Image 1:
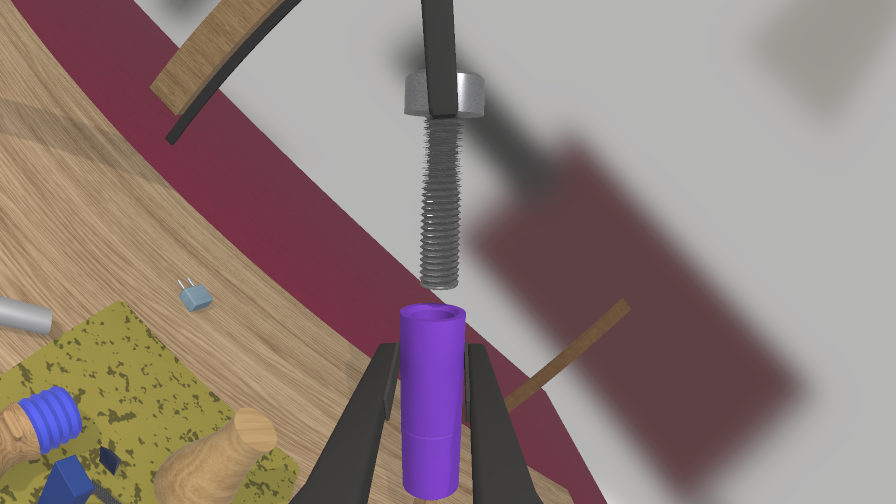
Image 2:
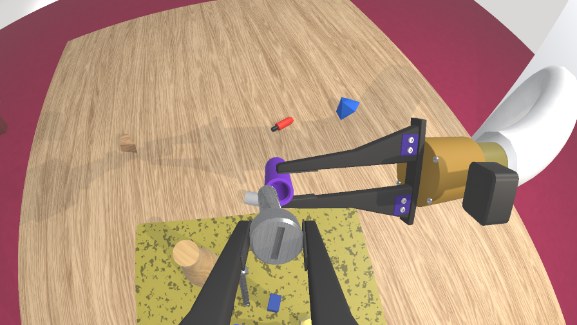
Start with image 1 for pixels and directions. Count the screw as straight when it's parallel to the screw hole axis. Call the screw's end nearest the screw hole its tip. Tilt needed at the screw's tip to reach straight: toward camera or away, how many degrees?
Toward, 4°
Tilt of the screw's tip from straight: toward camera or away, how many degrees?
Away, 4°
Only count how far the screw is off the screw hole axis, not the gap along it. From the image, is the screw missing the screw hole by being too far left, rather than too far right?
No
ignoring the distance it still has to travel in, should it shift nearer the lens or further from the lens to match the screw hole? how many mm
nearer the lens, 7.4 mm
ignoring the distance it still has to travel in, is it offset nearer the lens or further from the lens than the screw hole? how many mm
further from the lens, 7.4 mm
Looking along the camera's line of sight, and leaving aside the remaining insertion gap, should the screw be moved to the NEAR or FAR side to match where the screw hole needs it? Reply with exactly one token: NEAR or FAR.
NEAR
